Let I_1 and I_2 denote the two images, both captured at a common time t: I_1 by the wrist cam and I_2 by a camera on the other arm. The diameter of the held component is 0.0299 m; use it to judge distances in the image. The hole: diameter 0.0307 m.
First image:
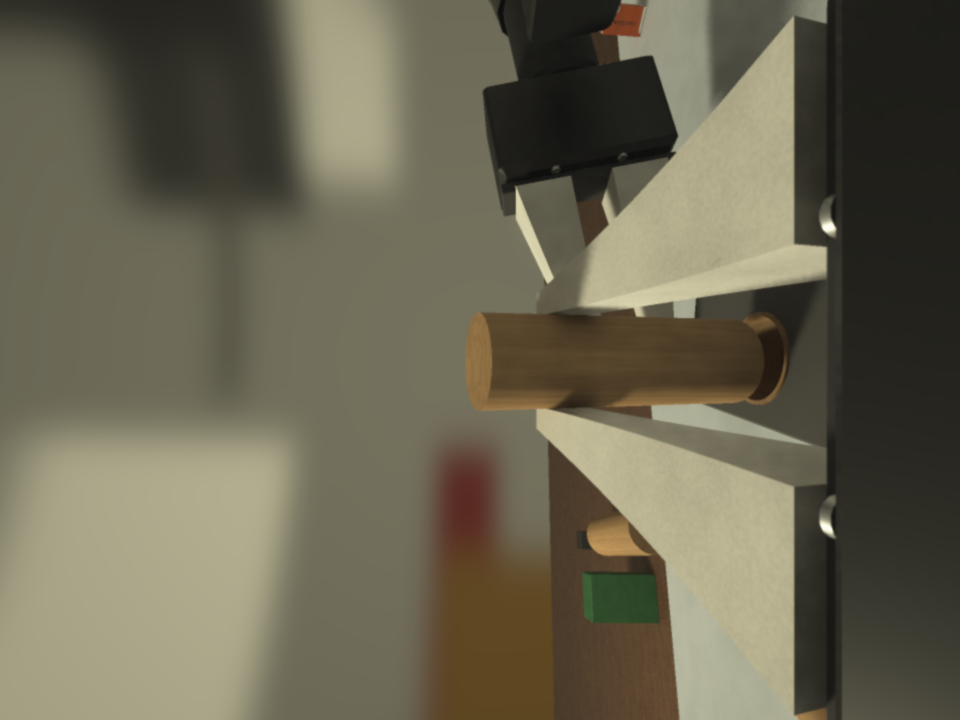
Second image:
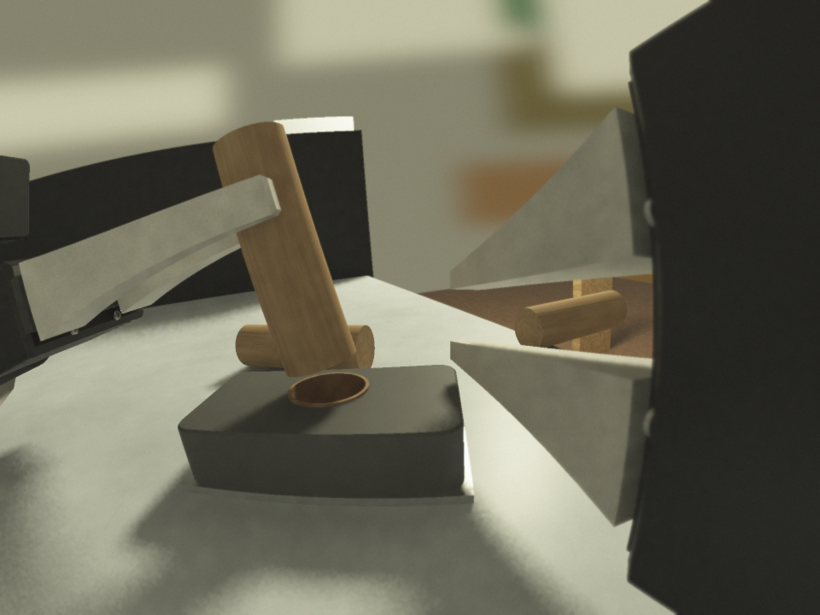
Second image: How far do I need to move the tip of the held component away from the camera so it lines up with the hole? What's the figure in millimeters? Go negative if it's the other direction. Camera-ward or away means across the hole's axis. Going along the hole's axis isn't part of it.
-1.7
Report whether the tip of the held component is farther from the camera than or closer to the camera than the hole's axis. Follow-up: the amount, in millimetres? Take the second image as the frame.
1.7 mm farther
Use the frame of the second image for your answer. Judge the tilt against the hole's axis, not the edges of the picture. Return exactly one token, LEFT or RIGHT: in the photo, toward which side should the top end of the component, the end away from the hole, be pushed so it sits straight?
RIGHT
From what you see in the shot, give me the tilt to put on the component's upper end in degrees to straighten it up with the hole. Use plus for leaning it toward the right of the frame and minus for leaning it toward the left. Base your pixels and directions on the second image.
12°
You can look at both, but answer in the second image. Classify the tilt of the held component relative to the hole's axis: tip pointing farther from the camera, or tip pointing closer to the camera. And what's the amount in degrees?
5 degrees closer
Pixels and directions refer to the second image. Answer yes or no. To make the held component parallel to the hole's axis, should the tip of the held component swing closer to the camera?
No
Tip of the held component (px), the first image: [729, 361]
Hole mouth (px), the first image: [755, 358]
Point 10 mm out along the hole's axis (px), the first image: [729, 357]
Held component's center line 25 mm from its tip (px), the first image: [670, 361]
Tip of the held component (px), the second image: [321, 361]
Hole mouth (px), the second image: [328, 387]
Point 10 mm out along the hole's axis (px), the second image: [324, 363]
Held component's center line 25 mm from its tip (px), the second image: [299, 302]
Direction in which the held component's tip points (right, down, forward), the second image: [0.30, 0.94, 0.18]
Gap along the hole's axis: 10.6 mm
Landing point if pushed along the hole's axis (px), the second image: [324, 386]
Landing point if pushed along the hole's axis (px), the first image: [758, 362]
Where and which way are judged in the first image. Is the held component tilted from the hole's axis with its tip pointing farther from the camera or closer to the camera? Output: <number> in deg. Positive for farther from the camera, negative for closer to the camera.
13
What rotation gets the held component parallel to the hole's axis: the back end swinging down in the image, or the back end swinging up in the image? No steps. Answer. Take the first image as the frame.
Up
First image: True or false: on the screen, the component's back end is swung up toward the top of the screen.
False
